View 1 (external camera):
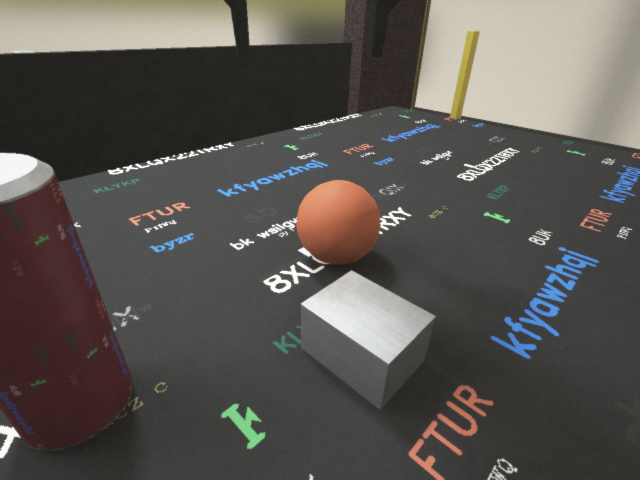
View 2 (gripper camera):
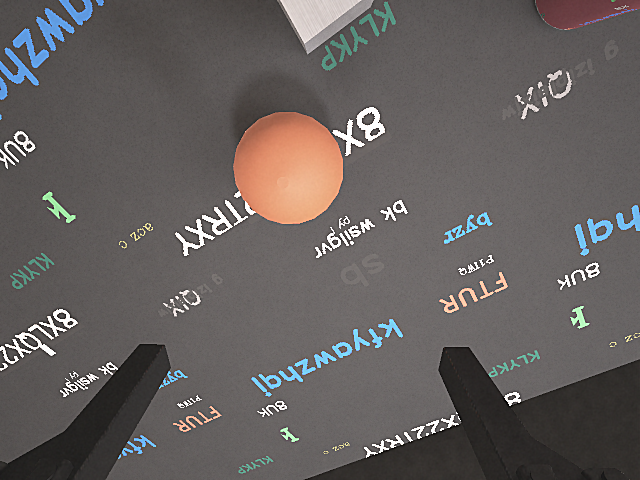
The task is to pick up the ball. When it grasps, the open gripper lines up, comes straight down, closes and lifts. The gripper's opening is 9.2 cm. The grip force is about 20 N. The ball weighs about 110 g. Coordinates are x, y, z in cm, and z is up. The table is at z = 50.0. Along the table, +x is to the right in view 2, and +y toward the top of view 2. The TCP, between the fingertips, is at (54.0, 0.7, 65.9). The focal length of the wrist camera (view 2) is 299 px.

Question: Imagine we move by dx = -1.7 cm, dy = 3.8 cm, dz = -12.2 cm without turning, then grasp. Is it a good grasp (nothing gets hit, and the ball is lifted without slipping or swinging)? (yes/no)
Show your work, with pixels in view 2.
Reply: Open fingertips: (218, 171) and (358, 172)
Their height above the table: 3.8 cm
Way in: clear.
The fingers overlap it by 3.3 cm from their tips.
Width at the pads: 7.0 cm
Once gripped, the pads press on it about 10° from head-on.
Weight: about 110 g
Center of mass: (289, 170), 0.1 cm horizontally from the middle of where it's gripped
The pads can hold that.
Answer: yes

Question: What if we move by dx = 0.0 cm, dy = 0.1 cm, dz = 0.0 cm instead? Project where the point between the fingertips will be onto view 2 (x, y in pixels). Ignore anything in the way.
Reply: (303, 355)

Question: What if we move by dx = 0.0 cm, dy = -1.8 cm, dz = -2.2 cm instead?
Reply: (307, 349)

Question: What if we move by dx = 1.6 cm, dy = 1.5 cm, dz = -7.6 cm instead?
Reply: (339, 230)

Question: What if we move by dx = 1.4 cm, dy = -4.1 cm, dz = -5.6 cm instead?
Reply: (335, 336)

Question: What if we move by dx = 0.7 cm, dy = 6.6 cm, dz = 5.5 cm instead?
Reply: (332, 263)

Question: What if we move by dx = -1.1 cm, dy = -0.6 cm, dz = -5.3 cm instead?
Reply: (289, 286)

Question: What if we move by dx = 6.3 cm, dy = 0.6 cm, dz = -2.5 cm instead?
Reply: (461, 300)

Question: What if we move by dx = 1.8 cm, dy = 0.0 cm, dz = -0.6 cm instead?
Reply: (355, 345)
